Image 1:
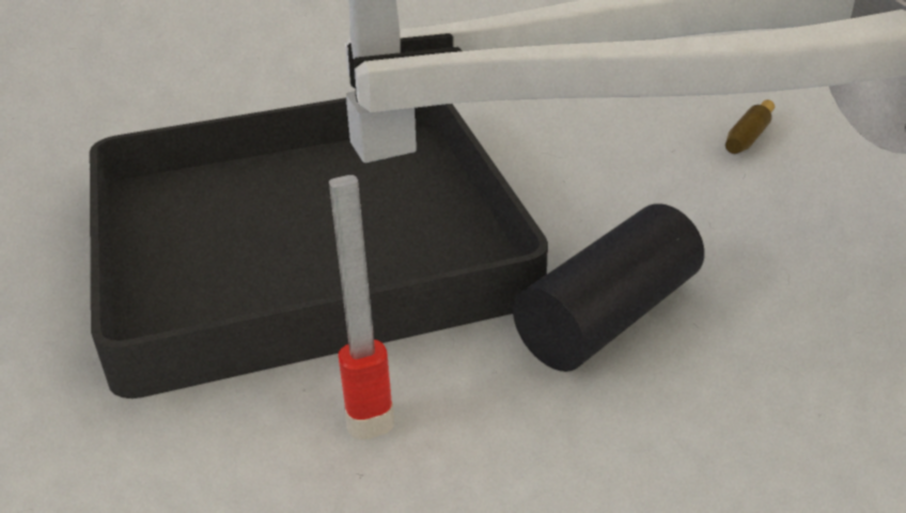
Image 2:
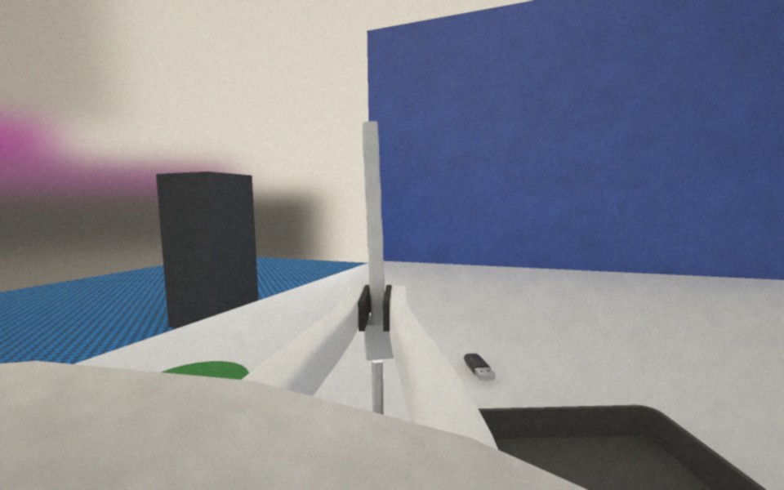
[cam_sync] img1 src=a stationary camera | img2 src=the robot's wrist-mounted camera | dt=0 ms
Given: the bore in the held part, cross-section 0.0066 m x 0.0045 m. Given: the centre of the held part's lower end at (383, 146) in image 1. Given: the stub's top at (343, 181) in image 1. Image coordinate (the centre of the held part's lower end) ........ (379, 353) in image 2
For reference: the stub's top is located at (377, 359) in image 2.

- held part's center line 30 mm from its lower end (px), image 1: (373, 15)
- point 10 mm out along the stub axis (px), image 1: (338, 140)
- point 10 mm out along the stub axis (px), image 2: (376, 333)
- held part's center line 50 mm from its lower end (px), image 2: (373, 206)
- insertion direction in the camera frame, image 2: [0.01, 0.99, 0.12]
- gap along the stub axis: 0.6 cm
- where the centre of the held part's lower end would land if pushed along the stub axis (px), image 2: (380, 370)
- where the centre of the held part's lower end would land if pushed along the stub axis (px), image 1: (385, 171)

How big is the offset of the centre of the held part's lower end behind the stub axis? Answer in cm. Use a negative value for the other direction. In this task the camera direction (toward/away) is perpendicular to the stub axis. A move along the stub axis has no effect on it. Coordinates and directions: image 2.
-1.0

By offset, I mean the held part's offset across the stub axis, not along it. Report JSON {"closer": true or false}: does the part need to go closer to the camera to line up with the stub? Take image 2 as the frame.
{"closer": false}

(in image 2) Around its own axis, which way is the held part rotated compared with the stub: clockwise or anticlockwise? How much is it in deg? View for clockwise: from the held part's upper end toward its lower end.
0°

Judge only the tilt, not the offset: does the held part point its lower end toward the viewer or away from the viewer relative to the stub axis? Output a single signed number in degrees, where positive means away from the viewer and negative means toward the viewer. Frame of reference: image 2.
0

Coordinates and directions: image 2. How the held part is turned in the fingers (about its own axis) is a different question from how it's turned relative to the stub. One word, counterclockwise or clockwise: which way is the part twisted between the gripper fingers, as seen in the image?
counterclockwise

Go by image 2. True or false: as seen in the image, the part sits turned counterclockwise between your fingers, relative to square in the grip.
True

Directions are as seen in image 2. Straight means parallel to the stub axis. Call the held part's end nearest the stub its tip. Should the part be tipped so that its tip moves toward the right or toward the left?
Its tip should move toward the left.

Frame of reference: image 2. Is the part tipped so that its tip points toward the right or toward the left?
Its tip points toward the right.
